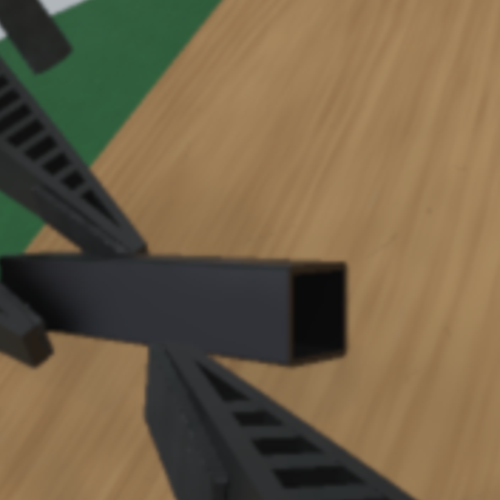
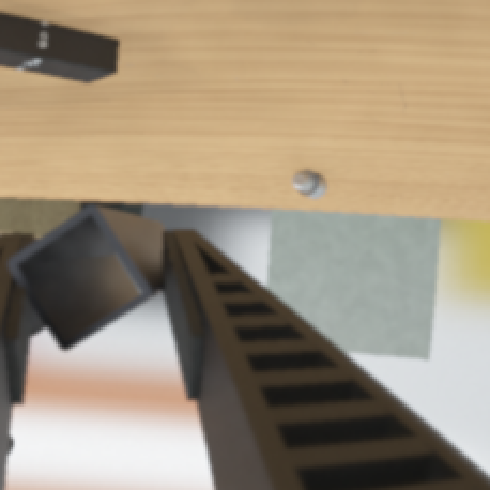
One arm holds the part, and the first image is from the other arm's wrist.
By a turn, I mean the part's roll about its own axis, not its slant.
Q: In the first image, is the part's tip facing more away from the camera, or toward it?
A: Toward
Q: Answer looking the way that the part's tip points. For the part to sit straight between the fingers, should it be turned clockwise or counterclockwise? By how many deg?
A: 32.0° clockwise
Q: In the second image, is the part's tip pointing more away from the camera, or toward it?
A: Away
